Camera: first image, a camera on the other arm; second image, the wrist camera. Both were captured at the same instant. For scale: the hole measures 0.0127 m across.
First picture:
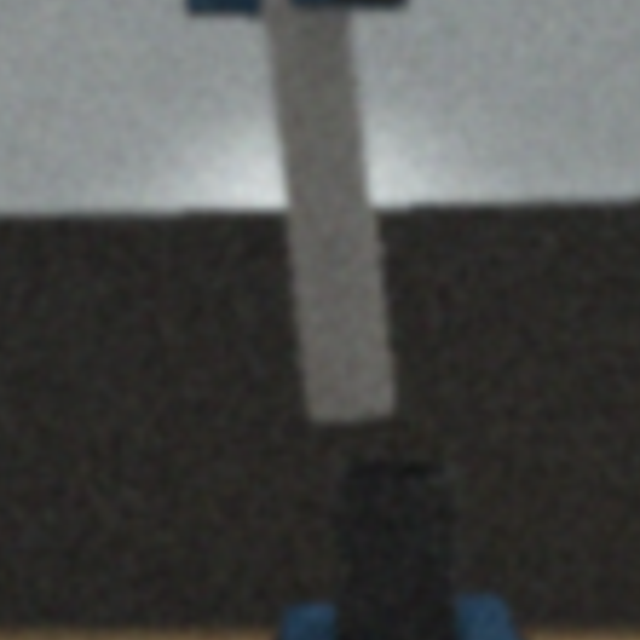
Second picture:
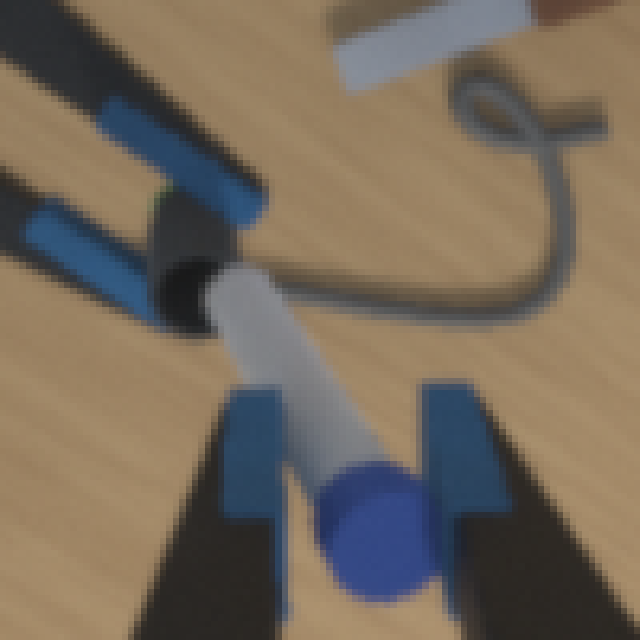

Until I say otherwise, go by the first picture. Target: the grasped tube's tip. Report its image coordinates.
(351, 417)
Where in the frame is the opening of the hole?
(395, 470)
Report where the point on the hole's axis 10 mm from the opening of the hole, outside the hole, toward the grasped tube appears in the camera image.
(395, 389)
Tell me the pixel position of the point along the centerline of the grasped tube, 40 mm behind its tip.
(315, 86)
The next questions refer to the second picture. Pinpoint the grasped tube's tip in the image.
(239, 296)
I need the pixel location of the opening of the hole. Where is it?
(197, 296)
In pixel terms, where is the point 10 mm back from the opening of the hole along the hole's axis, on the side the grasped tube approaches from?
(199, 319)
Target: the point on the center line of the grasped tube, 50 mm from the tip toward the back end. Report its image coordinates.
(323, 436)
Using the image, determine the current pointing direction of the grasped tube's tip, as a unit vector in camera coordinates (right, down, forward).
[-0.17, -0.36, 0.92]
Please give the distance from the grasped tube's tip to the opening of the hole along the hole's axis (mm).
6.1 mm
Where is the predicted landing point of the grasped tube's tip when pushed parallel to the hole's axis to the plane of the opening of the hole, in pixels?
(237, 282)
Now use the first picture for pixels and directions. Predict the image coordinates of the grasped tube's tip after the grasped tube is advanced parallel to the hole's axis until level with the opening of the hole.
(352, 464)
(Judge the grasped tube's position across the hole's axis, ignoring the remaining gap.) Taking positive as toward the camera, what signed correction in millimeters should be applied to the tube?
+3.6 mm
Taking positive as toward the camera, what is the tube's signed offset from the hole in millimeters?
-3.6 mm
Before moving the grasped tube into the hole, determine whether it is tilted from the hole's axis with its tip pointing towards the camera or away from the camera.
Towards
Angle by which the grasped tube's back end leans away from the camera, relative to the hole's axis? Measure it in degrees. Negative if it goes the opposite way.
6.7
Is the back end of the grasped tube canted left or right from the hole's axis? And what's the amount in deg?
Left, 5.6 degrees
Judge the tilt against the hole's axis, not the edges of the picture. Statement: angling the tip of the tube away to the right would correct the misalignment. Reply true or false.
false
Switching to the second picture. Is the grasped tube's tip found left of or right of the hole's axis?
Right
